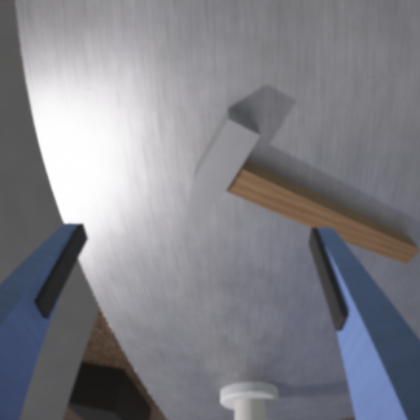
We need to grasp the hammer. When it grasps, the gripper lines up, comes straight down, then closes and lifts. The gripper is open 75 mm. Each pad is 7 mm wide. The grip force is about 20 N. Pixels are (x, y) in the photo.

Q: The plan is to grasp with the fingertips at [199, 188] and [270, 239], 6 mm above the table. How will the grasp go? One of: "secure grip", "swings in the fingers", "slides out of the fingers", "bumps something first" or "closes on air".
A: bumps something first
